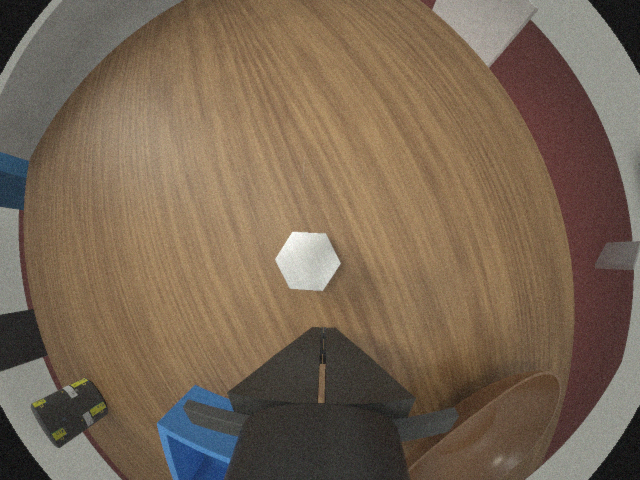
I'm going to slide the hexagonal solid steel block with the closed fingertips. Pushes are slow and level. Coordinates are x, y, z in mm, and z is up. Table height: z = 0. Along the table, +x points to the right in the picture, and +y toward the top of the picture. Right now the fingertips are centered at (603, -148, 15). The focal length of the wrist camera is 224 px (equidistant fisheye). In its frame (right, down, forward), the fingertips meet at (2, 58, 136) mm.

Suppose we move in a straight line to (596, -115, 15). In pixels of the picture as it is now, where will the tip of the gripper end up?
(312, 280)

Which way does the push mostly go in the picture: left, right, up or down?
up

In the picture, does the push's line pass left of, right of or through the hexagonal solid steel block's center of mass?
Through it

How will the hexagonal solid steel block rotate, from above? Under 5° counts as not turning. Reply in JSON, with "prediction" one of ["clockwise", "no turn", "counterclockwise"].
{"prediction": "no turn"}

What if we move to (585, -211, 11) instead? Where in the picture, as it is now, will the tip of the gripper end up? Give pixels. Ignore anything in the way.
(298, 401)
